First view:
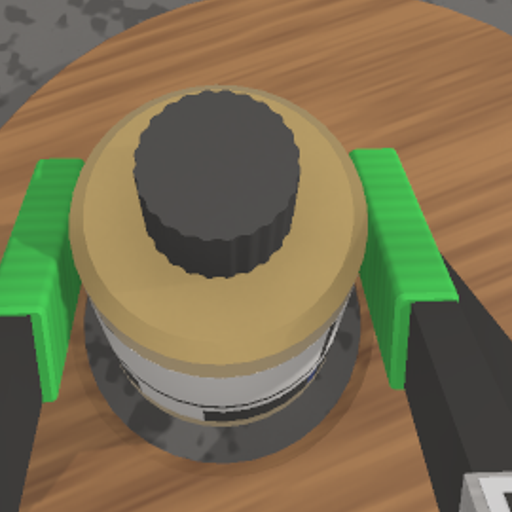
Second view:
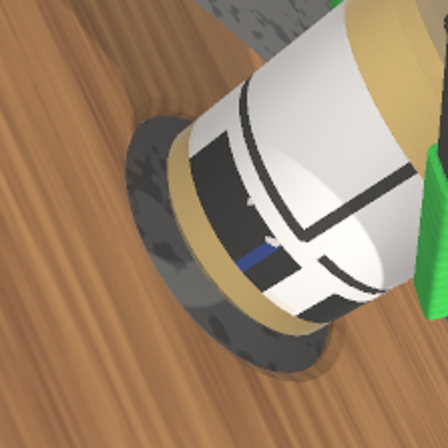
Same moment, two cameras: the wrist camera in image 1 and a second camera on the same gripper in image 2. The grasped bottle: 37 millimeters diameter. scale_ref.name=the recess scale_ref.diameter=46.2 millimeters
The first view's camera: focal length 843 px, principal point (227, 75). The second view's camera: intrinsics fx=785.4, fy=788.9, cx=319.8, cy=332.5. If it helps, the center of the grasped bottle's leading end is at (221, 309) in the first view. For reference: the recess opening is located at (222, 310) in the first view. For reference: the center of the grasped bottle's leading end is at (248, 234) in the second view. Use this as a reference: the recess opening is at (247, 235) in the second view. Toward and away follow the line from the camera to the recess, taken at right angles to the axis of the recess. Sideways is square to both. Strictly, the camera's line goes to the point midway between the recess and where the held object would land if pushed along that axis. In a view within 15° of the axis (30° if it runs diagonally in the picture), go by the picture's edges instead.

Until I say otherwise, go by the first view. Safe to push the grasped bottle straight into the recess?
Yes. It's lined up and straight, so push it straight in.
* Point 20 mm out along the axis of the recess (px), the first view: (221, 269)
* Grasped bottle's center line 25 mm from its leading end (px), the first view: (220, 256)
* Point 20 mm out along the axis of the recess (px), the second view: (345, 169)
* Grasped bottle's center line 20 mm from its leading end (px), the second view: (346, 168)
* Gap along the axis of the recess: 0.2 mm
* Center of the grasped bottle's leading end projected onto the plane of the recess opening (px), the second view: (247, 235)
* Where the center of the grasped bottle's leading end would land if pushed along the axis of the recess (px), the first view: (221, 309)
